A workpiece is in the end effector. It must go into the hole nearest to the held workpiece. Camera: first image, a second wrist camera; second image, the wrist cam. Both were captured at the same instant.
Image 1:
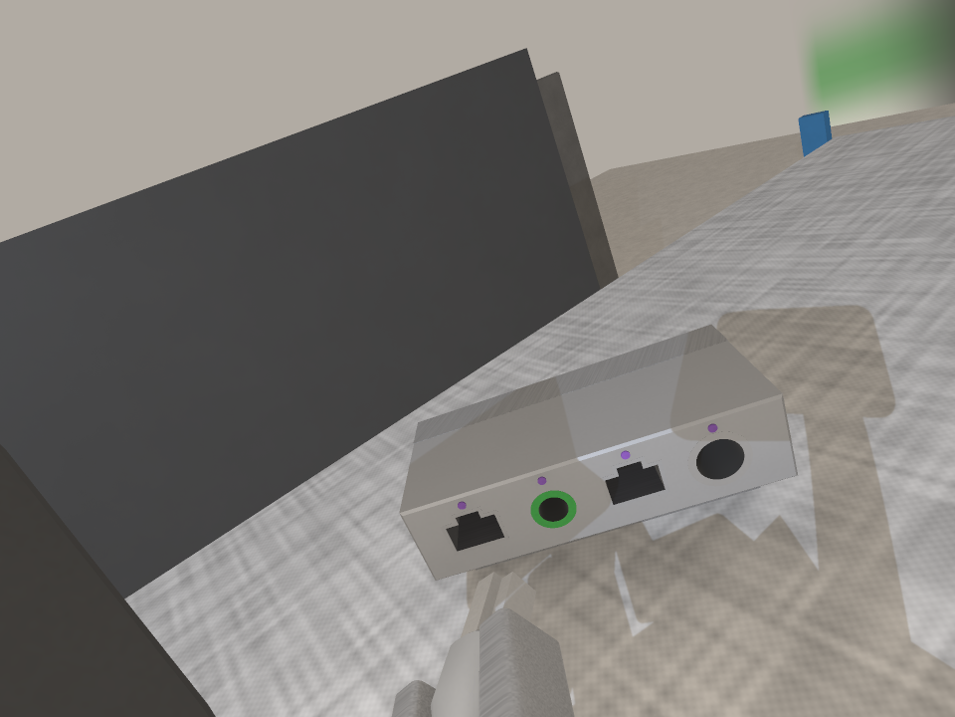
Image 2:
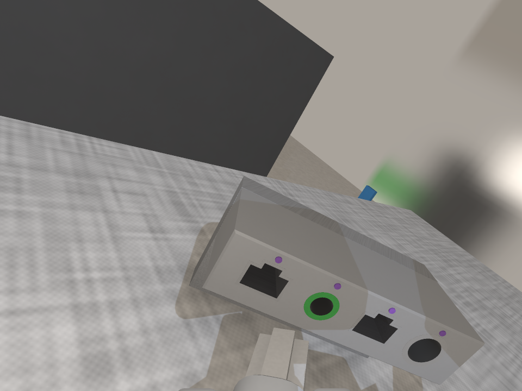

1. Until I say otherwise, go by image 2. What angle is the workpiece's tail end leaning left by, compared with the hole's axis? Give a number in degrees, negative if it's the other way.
11.7

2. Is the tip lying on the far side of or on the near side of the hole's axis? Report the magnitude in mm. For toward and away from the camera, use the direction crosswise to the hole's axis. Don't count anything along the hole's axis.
Far side, 5 mm

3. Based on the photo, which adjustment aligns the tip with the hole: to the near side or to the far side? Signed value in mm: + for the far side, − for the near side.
-5

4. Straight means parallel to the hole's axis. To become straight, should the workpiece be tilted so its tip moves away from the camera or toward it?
It should be tilted so its tip moves toward the camera.

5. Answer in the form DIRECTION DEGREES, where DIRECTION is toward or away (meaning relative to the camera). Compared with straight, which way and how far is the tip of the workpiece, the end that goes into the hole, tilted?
away 8.3

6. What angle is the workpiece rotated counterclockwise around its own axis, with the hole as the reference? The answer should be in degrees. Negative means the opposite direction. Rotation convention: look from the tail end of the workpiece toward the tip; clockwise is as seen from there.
27.9
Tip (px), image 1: (506, 592)
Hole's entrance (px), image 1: (475, 532)
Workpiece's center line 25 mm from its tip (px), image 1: (475, 708)
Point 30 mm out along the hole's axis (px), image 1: (472, 638)
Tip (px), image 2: (283, 348)
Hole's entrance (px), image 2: (264, 281)
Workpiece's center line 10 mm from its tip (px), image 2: (276, 381)
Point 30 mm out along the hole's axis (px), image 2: (263, 376)
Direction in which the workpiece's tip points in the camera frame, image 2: [0.21, -0.27, 0.94]
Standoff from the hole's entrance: 19 mm
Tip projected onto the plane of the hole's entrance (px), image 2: (280, 294)
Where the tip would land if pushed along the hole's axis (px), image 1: (503, 531)

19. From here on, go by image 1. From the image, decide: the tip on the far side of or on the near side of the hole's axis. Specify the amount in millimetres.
0 mm

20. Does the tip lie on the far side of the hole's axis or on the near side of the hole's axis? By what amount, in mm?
0 mm
